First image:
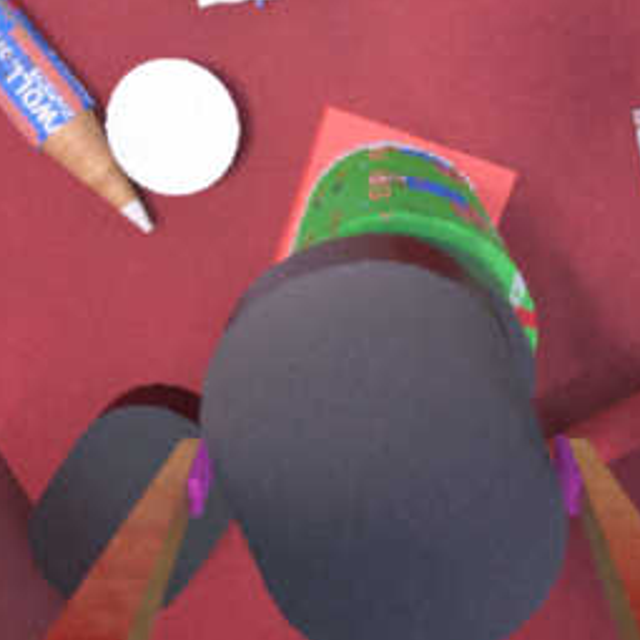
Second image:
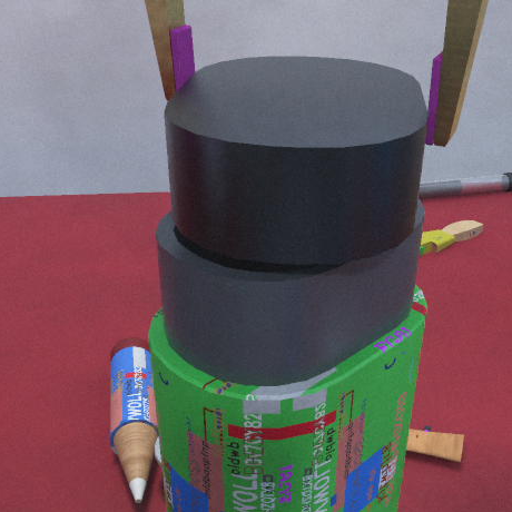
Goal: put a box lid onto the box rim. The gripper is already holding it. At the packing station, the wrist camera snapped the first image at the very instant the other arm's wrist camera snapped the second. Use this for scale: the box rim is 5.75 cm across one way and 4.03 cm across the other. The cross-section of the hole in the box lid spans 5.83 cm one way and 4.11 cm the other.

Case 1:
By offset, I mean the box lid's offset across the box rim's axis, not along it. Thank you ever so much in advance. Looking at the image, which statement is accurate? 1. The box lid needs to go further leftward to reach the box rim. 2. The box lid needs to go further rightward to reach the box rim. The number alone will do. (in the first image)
2
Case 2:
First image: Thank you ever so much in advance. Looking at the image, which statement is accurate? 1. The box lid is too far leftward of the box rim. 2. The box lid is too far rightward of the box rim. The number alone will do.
1
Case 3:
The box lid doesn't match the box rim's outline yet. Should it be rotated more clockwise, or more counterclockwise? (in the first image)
It should be rotated more clockwise.
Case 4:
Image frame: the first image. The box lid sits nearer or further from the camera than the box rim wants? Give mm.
Nearer, 2.7 mm.
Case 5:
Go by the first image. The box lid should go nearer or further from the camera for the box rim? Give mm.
Further, 2.7 mm.
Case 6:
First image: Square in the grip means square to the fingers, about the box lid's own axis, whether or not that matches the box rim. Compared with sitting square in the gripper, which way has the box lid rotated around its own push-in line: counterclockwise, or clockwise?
It has rotated counterclockwise, by 20.0 degrees.
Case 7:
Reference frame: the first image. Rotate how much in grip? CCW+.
-20.0°
